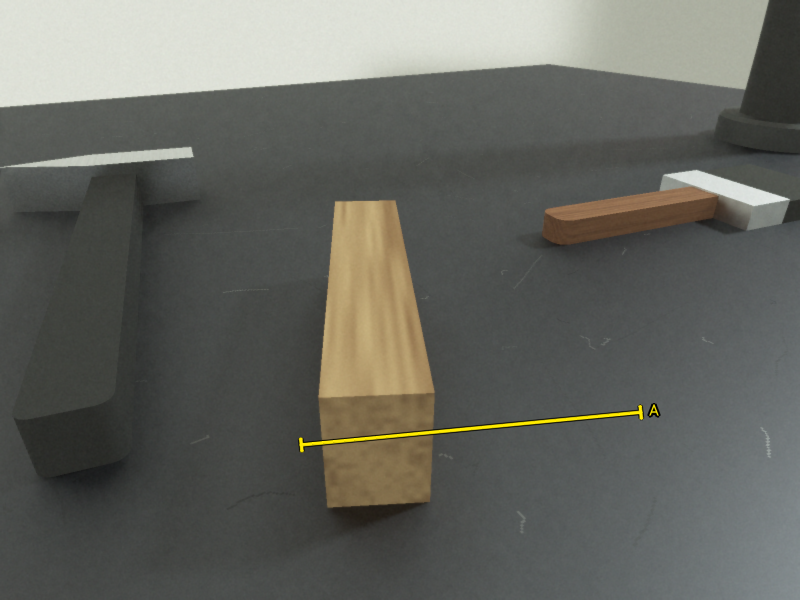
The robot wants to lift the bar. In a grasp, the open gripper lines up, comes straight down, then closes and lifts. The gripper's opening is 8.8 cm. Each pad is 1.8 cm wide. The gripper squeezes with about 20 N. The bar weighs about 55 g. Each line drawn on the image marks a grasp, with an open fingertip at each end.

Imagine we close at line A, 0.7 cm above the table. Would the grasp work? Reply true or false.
true

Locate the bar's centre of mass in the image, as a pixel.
(370, 313)
